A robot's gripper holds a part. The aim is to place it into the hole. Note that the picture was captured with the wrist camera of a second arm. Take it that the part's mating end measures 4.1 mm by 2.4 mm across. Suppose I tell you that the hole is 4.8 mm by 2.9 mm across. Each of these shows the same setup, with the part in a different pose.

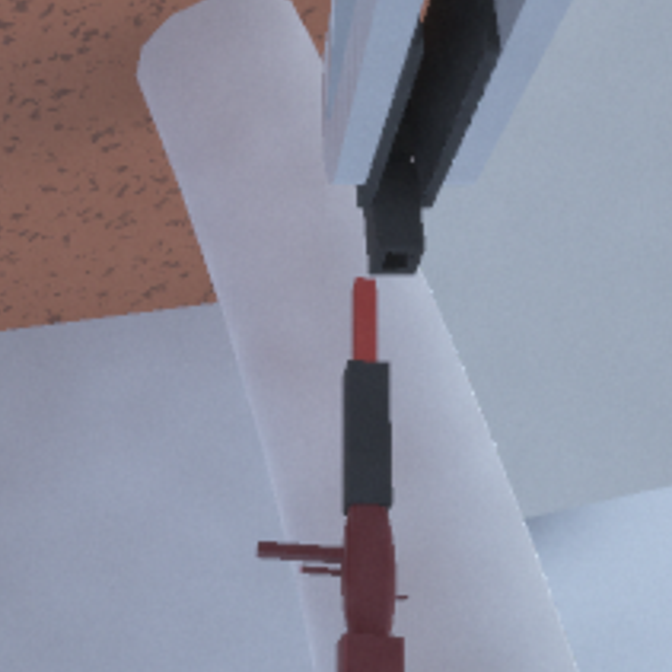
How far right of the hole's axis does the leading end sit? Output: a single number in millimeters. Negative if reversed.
-4.0

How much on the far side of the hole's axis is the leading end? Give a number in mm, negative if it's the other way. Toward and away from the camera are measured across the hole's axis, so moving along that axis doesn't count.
-2.2

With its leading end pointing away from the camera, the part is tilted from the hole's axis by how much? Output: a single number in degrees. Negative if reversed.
-2

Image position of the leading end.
(364, 284)

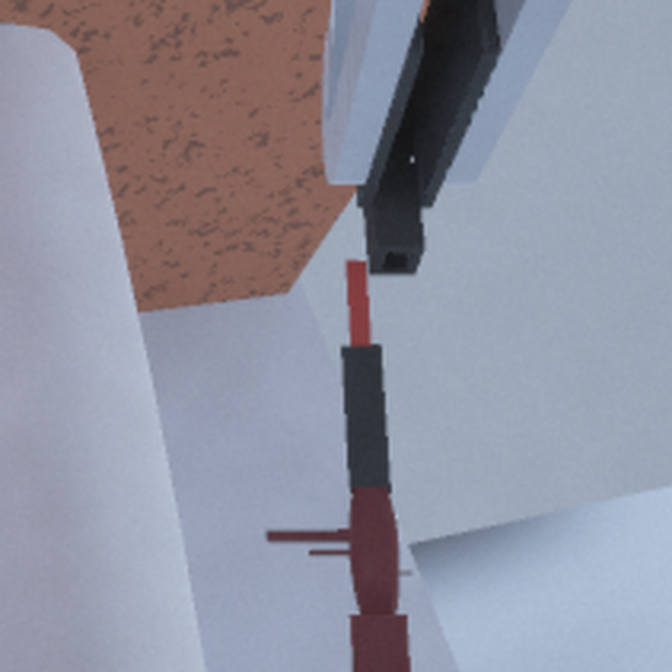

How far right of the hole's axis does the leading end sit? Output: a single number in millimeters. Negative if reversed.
-4.7

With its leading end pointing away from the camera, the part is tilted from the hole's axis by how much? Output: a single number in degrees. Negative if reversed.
-9

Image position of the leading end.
(356, 264)

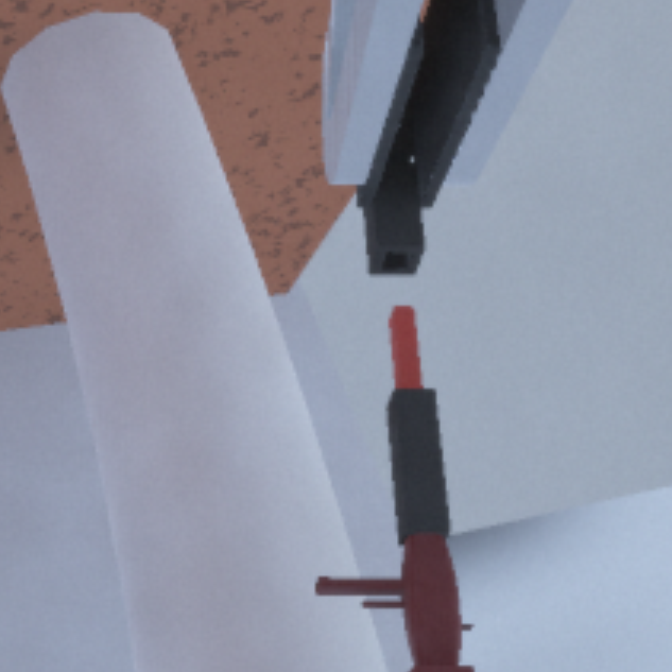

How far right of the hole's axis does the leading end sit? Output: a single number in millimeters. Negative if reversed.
0.0

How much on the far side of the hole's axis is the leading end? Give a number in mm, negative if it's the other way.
0.0

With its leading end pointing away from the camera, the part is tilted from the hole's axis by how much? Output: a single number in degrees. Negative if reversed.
0

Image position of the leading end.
(401, 312)

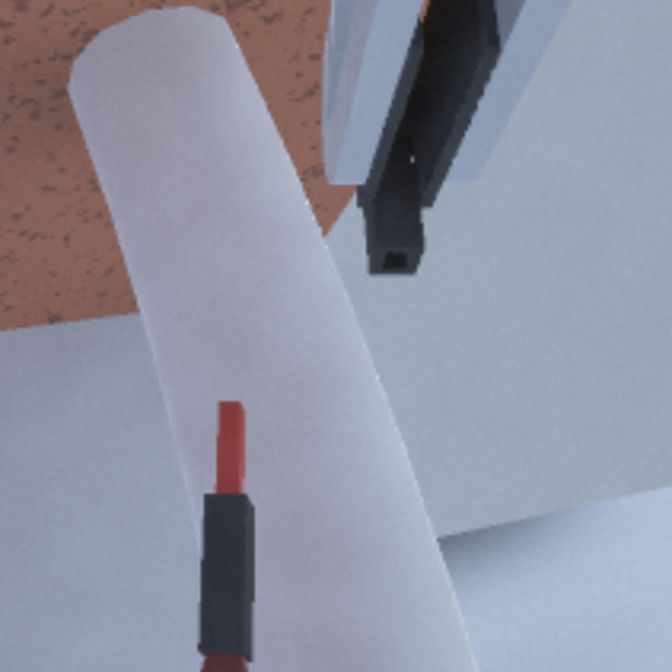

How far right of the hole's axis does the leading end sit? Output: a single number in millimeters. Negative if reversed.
-19.5

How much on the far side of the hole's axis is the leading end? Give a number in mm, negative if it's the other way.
-3.4

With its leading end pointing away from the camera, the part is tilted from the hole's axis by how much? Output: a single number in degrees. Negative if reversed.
-1

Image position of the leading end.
(232, 406)

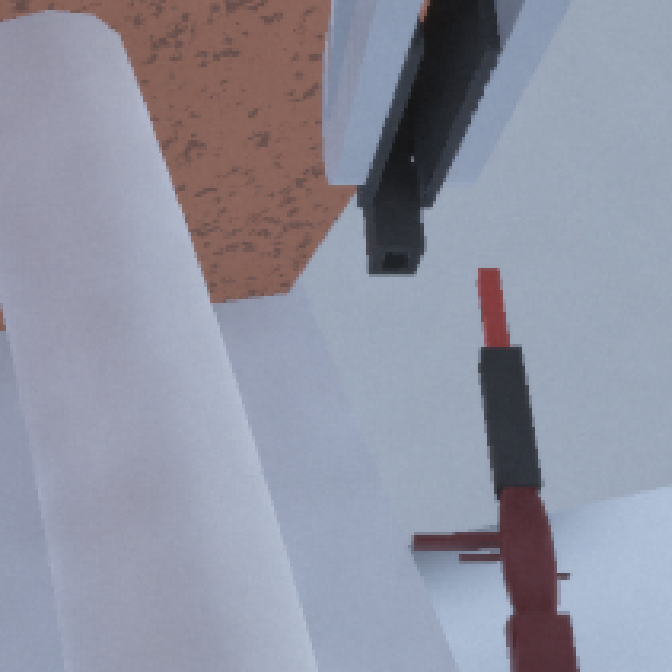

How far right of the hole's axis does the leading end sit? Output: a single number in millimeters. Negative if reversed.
10.2

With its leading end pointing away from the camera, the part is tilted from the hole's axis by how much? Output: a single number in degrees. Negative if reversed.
0

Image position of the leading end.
(487, 274)

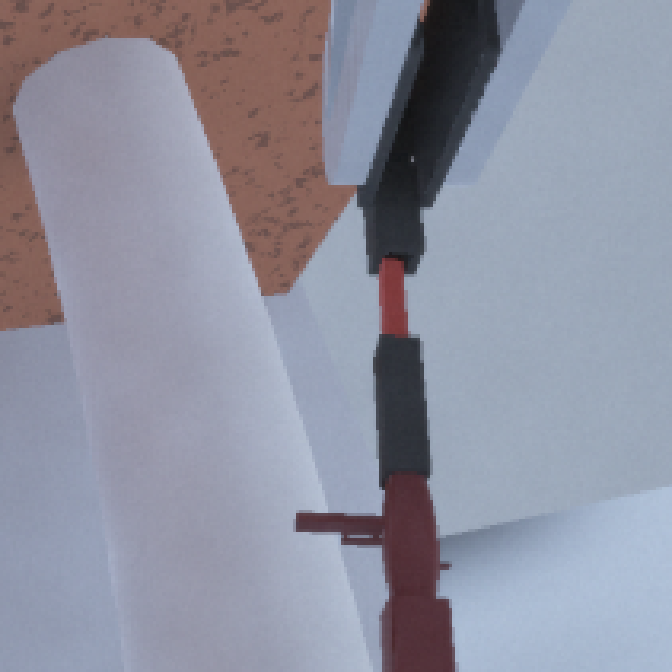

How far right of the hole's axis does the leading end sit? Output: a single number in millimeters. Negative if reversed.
-0.7

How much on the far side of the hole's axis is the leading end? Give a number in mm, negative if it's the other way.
-1.6

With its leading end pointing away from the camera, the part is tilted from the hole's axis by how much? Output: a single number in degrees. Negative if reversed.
5

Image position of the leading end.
(390, 267)

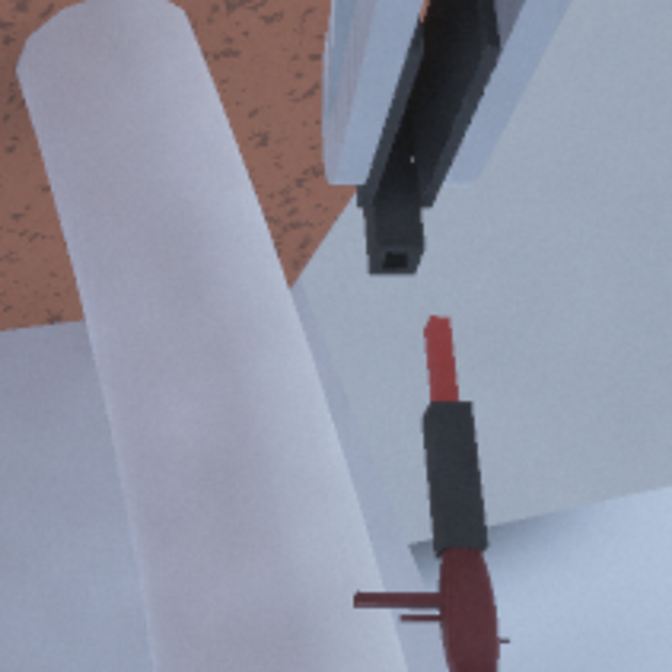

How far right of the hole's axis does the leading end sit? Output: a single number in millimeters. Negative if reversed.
3.9

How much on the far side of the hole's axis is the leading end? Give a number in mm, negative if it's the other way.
1.2

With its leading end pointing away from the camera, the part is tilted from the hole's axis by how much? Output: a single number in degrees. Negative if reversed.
-2

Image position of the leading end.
(437, 322)
